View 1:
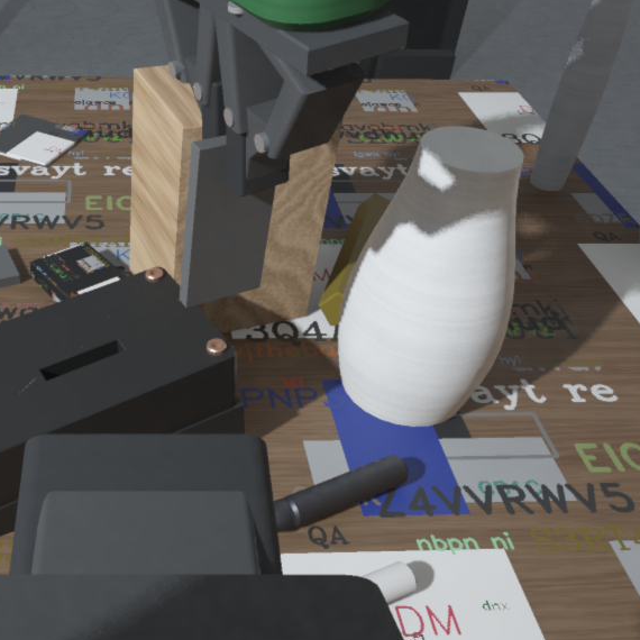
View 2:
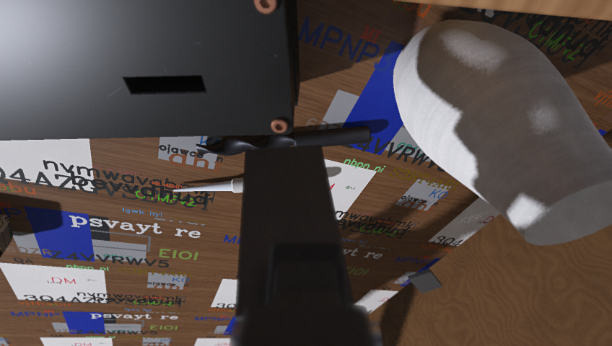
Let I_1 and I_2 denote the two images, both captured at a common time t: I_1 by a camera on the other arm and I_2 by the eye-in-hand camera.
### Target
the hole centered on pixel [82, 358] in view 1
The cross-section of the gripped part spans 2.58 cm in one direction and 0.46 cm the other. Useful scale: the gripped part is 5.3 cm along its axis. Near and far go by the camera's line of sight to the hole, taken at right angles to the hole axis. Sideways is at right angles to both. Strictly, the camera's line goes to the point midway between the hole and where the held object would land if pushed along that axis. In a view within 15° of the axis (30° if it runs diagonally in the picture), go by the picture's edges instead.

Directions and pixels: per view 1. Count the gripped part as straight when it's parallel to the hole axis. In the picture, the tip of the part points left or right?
left
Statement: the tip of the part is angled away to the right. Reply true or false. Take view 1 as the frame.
false
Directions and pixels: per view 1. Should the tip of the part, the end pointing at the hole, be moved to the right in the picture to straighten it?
Yes
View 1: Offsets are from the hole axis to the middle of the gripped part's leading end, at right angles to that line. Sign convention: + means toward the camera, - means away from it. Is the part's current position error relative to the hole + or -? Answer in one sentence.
The error is -.
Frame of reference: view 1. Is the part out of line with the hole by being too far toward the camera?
No
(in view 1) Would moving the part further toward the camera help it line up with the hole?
Yes
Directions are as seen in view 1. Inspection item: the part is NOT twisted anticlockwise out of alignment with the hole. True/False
True
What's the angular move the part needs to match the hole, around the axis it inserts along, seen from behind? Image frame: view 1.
2 degrees counterclockwise
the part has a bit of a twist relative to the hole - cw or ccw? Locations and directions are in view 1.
cw
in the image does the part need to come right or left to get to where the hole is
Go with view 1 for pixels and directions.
left
